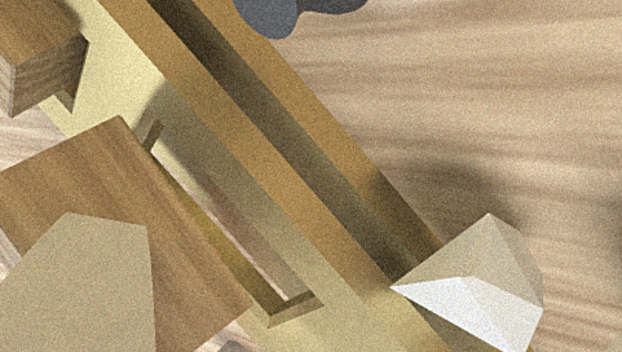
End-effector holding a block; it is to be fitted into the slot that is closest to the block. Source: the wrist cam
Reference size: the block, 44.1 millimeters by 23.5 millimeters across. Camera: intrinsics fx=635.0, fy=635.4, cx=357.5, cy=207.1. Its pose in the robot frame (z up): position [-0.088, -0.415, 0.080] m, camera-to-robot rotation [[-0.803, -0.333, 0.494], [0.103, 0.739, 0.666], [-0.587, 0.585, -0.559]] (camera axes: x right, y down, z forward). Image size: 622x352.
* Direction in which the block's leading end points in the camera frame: [0.66, -0.50, 0.56]
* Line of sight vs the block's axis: 70°
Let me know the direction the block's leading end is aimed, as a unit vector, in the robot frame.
[-0.08, 0.07, -0.99]
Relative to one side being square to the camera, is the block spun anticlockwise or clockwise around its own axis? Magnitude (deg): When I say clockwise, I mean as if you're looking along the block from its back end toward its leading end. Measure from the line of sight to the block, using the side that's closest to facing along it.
Anticlockwise, 4°
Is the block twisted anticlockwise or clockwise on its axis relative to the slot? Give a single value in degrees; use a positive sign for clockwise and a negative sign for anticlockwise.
3
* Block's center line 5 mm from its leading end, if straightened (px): [154, 239]
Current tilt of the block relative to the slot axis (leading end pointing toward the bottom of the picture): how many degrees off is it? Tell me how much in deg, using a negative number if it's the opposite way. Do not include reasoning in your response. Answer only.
6
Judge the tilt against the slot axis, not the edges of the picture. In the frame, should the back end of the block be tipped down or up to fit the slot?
down
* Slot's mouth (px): [213, 230]
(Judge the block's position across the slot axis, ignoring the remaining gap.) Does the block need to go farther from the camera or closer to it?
Farther from the camera, by 4.6 mm.
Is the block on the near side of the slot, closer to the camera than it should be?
Yes
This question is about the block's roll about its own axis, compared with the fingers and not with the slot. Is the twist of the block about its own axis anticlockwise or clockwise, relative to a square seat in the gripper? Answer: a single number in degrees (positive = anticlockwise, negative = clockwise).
-16
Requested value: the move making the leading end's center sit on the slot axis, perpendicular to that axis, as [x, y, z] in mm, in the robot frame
[-1.1, 7.8, 0.0]
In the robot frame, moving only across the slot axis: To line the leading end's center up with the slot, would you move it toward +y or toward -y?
+y
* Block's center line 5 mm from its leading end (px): [152, 237]
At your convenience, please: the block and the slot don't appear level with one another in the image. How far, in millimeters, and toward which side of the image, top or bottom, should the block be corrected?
Toward the bottom, 6.4 mm
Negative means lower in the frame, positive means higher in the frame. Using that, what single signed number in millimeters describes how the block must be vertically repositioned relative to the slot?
-6.4 mm
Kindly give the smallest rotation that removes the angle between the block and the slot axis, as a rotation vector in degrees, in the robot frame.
[-4, -5, 0]
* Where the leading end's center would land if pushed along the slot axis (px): [200, 202]
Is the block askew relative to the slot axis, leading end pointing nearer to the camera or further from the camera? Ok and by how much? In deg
Nearer, 1°
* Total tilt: 6°
